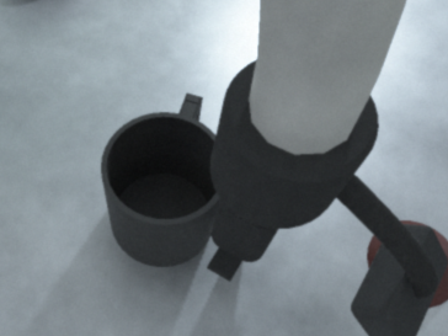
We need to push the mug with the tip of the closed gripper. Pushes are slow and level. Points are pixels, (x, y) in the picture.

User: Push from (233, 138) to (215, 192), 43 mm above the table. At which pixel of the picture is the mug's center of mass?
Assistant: (165, 191)

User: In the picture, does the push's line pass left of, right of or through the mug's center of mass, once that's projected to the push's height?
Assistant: Right of it

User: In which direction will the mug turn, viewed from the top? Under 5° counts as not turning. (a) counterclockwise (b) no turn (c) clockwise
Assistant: c
